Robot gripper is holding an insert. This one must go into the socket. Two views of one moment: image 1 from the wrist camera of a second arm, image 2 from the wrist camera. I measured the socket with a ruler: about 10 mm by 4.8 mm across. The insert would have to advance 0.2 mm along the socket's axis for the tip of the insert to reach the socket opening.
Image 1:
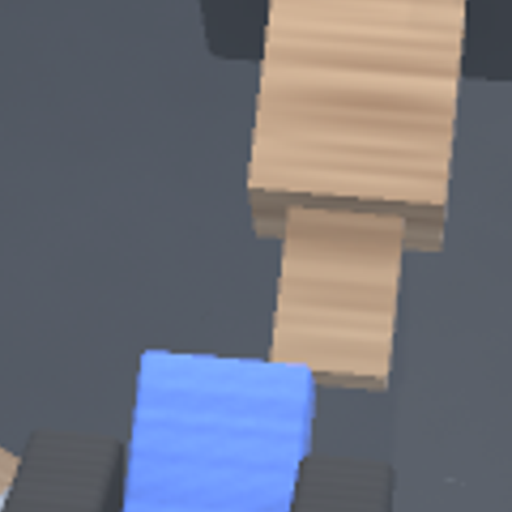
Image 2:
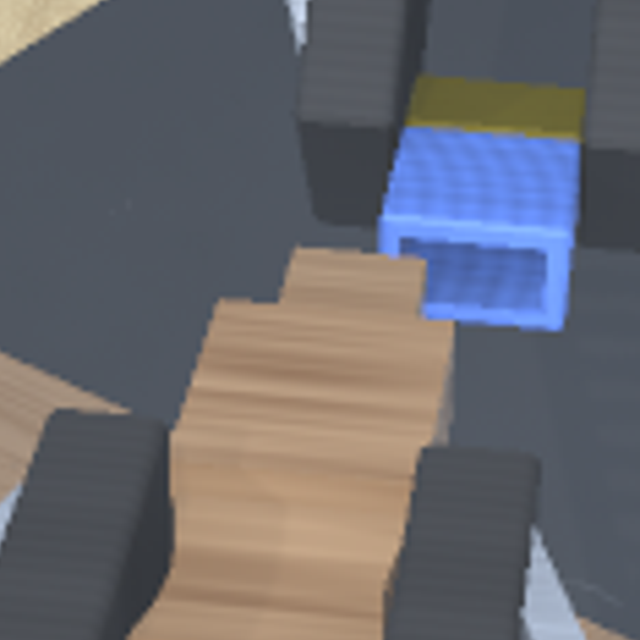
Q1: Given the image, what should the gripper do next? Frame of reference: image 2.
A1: Tilt the insert's back end 2.1° to the near side, pivoting on its leading end. Shift the insert 7.4 mm right and 1.8 mm to the near side. Then guide it straight in.
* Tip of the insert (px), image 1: (329, 379)
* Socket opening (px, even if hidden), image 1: (230, 370)
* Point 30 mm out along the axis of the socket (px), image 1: (272, 7)
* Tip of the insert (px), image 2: (360, 275)
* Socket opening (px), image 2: (472, 275)
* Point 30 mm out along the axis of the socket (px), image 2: (427, 518)
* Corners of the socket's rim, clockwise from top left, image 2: (400, 236), (548, 250), (543, 313), (397, 299)
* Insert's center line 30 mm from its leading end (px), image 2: (296, 532)
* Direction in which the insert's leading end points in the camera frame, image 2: [0.09, -0.61, 0.79]
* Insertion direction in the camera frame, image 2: [0.08, -0.58, 0.81]
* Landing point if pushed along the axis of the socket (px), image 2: (361, 273)
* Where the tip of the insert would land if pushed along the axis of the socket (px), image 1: (328, 381)
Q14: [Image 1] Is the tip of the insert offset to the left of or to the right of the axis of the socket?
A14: Right
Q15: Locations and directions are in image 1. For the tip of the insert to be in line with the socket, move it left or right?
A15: Left
